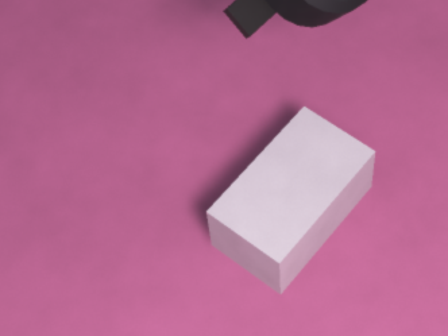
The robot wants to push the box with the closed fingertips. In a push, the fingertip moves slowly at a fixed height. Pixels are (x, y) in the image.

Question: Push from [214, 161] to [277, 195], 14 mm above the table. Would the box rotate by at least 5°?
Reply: No.
